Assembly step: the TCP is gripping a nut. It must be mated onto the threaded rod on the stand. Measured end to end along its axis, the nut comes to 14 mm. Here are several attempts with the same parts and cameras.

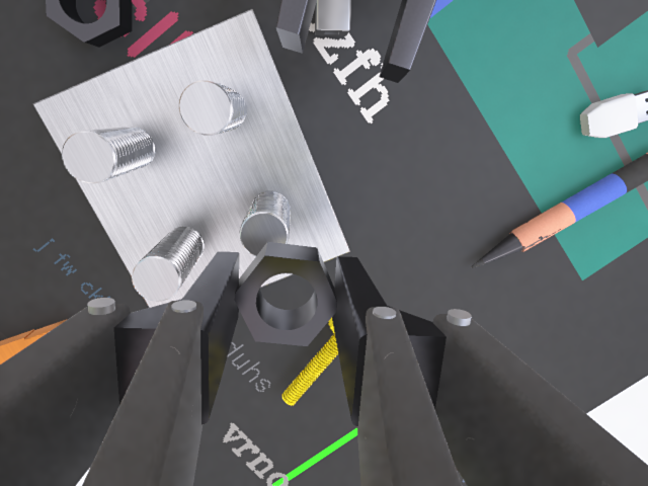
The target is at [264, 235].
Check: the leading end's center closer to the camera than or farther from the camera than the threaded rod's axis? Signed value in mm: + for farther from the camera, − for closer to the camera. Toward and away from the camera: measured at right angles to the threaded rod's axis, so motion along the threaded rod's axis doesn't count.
11.5

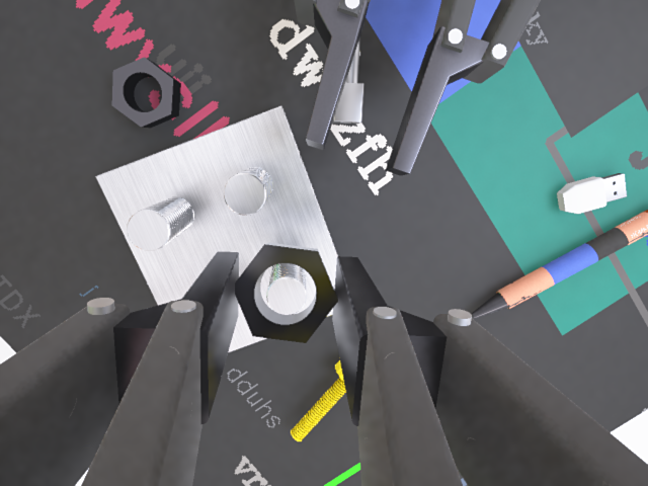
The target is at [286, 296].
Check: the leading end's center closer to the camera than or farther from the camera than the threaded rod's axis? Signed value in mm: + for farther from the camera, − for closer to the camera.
-14.4

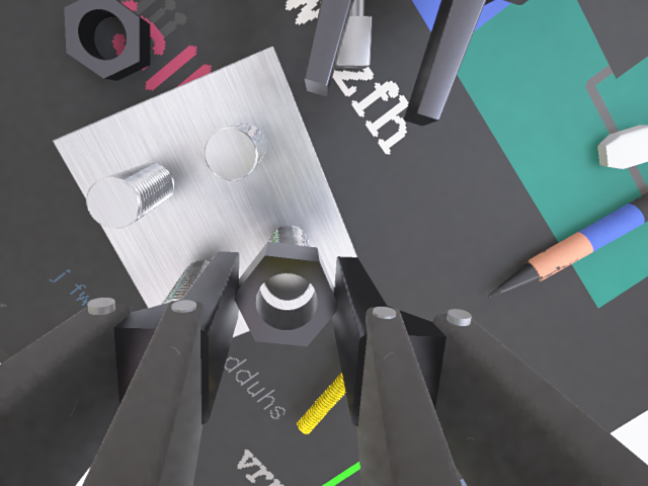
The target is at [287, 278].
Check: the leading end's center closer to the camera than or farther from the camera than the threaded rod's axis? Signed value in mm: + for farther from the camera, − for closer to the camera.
-0.2

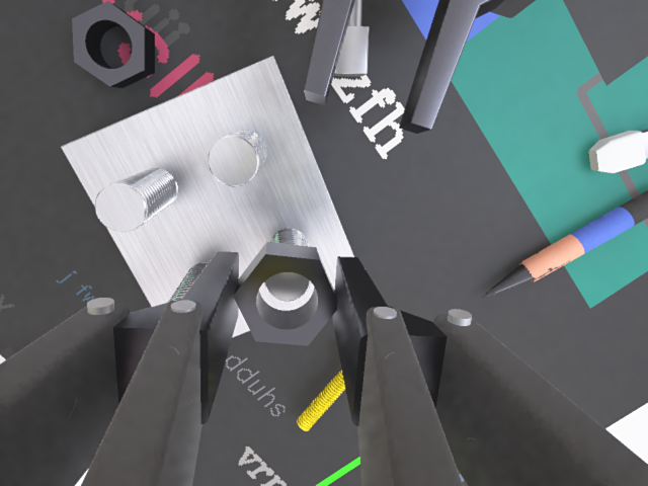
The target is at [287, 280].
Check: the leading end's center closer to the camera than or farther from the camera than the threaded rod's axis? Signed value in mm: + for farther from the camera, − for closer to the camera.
-2.6

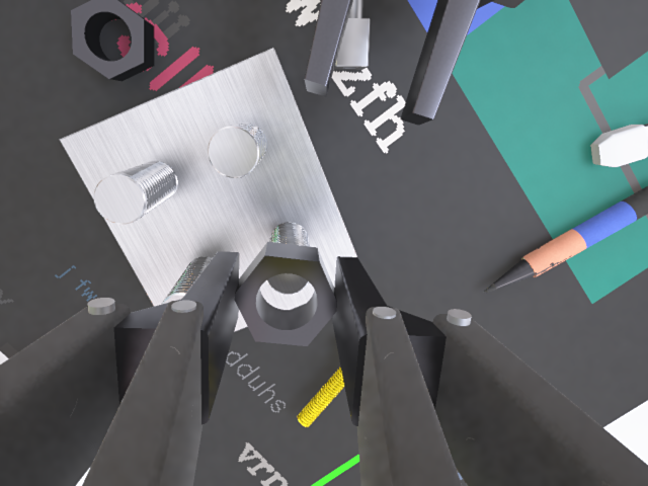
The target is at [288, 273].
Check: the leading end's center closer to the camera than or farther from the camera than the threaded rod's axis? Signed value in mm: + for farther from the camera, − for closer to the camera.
0.0

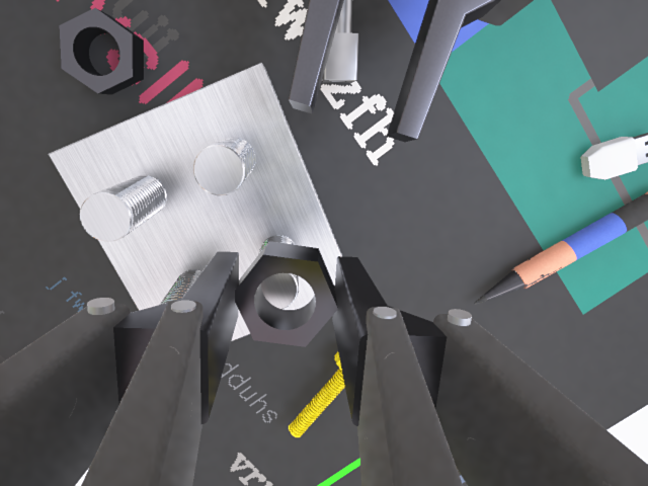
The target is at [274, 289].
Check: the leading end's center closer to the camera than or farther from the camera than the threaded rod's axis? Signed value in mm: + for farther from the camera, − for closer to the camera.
-5.6

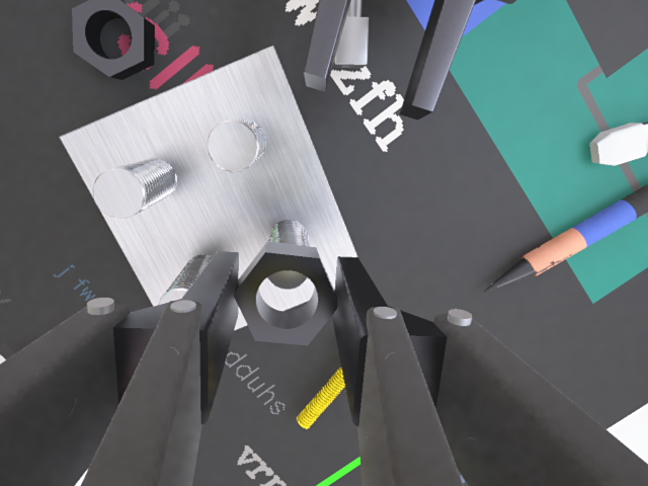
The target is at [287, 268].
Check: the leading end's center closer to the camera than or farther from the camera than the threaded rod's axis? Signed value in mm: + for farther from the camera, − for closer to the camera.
2.2

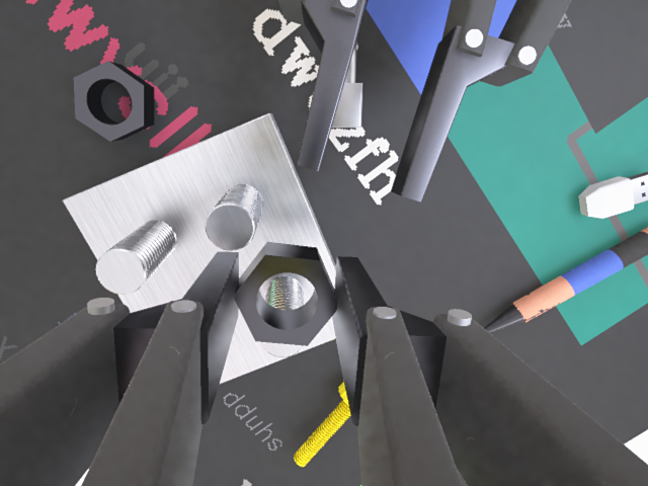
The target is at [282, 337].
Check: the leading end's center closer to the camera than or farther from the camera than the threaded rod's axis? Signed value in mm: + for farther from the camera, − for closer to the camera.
-23.1
